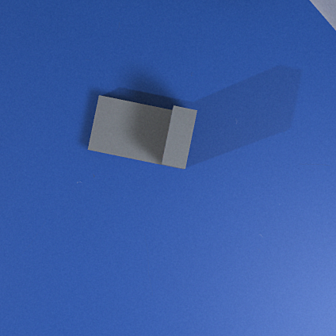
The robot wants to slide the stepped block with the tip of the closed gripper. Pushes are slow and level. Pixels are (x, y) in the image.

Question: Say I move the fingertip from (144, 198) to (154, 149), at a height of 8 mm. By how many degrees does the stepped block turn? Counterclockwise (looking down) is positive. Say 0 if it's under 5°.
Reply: 0
